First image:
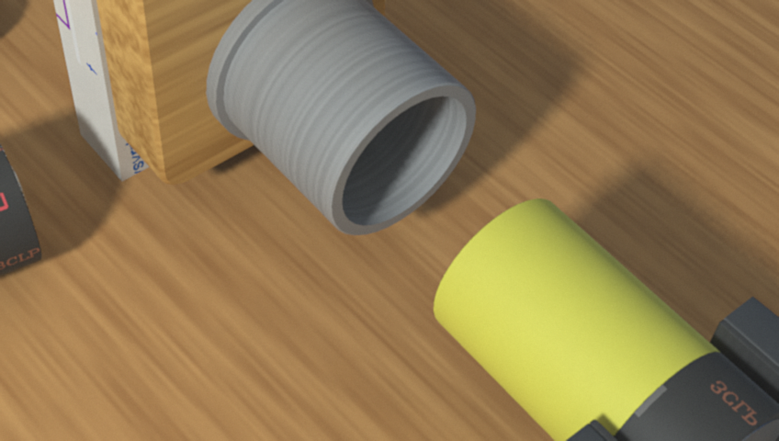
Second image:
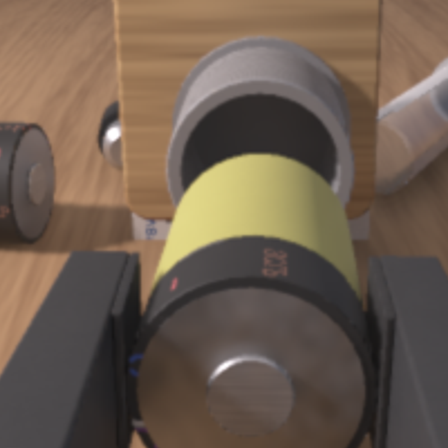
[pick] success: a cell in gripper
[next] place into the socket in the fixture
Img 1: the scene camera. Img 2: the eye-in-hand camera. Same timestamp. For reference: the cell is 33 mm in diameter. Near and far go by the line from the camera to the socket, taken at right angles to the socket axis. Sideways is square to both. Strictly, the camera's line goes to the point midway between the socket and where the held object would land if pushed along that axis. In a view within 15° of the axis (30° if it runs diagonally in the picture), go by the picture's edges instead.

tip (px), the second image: (260, 240)
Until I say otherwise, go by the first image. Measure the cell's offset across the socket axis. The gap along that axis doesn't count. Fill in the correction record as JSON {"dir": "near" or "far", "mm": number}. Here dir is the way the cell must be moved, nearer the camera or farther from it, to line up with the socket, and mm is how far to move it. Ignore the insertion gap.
{"dir": "near", "mm": 4.2}
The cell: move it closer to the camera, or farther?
Closer
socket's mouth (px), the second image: (260, 172)
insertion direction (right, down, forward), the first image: [-0.64, -0.62, 0.45]
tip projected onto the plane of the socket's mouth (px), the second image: (261, 193)
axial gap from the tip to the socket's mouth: 28.2 mm
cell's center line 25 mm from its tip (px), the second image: (257, 290)
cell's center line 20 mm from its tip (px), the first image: (564, 328)
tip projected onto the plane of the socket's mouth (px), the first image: (405, 176)
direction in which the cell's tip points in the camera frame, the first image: [-0.63, -0.62, 0.47]
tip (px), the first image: (495, 262)
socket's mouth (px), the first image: (405, 162)
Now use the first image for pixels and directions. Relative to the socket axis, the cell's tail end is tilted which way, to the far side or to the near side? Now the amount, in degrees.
1.4 deg to the near side
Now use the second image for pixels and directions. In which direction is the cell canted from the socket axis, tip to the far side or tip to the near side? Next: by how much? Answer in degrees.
1.1 deg to the far side
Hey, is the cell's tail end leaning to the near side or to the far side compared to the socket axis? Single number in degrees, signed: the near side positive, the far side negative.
1.1
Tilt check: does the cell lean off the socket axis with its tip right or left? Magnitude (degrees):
0.8 deg right
